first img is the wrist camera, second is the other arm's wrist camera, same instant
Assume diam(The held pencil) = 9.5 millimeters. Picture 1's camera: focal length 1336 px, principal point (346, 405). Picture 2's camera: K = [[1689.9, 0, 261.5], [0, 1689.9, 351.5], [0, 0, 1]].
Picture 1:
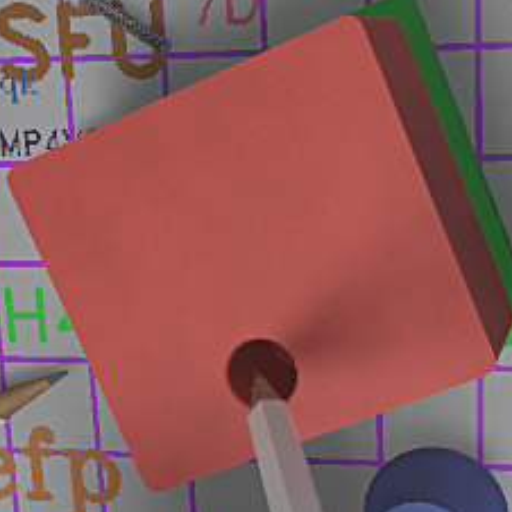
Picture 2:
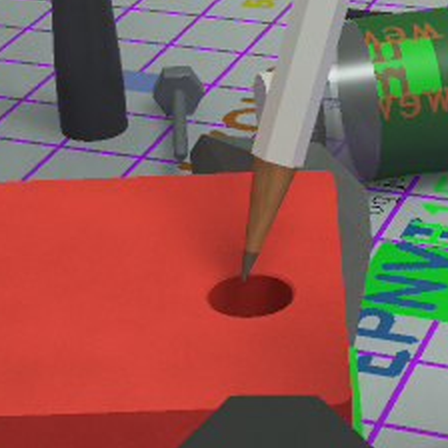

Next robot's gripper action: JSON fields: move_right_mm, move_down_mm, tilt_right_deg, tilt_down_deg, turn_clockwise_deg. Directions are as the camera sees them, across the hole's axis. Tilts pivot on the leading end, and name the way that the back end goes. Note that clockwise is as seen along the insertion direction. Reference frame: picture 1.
{"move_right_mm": 0.2, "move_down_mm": 1.2, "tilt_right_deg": -22, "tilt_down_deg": -10, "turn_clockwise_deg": 0}
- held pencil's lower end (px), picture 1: (257, 372)
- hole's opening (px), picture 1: (261, 374)
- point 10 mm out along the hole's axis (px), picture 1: (248, 386)
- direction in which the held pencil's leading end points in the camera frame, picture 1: [-0.18, -0.43, 0.89]
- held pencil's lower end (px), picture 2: (243, 279)
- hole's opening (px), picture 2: (250, 293)
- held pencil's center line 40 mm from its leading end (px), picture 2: (303, 66)
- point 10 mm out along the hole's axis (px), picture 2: (247, 245)
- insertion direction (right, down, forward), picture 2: [0.04, 0.84, 0.54]
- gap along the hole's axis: 3 mm
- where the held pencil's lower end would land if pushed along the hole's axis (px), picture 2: (243, 293)
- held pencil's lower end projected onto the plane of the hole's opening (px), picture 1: (260, 369)
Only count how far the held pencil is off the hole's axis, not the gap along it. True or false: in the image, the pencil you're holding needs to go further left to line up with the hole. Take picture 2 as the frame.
False
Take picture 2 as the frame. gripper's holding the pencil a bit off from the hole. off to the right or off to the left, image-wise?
to the left
